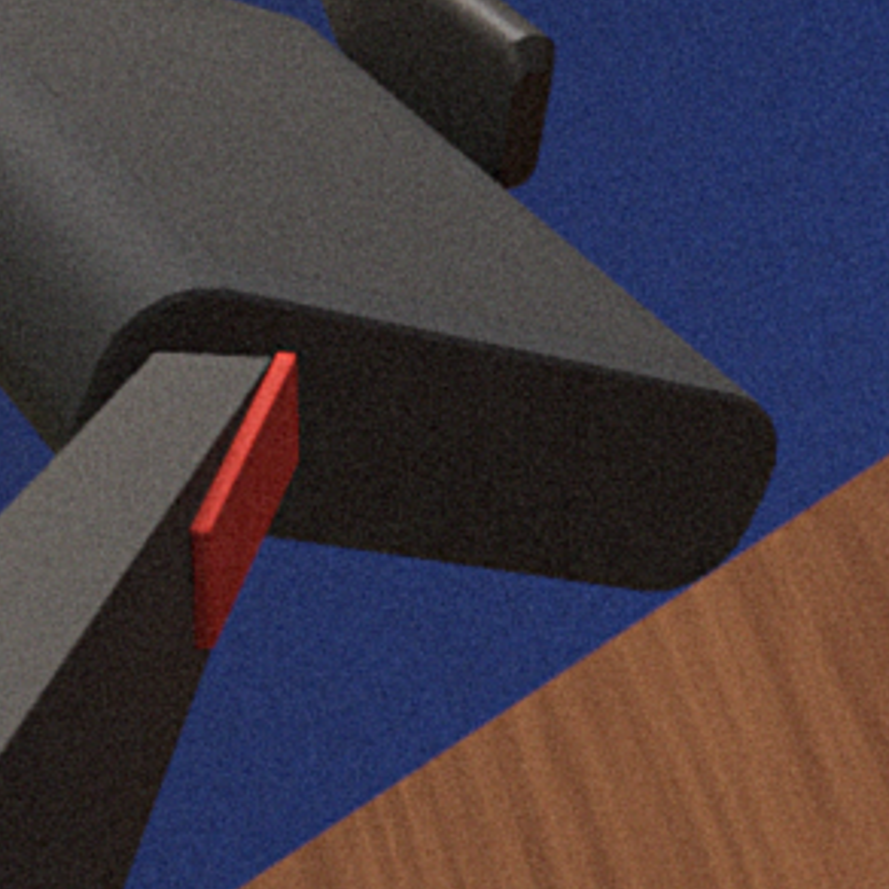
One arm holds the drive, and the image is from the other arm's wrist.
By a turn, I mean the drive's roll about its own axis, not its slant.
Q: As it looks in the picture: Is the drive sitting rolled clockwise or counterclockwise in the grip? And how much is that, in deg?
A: clockwise, 18°

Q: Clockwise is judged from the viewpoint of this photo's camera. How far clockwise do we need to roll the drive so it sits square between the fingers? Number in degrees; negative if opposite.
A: -18
